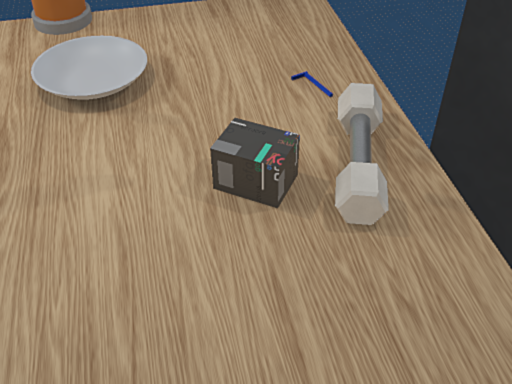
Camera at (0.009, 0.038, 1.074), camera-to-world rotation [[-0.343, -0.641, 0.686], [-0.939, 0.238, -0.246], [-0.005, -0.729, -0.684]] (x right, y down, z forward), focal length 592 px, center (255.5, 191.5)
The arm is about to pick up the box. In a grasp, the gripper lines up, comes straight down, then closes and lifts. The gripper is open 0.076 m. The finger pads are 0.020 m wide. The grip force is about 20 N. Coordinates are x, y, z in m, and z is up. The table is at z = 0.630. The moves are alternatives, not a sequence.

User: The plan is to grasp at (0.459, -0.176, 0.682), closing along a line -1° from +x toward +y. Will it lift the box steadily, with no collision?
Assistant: No.

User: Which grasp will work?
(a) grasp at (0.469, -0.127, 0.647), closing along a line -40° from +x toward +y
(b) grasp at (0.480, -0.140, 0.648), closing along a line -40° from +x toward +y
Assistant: (a)

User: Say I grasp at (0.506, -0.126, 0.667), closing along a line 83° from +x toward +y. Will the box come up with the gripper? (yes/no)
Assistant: no

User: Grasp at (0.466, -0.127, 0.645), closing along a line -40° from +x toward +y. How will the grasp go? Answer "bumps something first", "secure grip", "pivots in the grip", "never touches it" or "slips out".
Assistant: secure grip

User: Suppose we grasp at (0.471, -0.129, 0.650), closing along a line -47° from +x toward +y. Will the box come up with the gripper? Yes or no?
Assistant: Yes
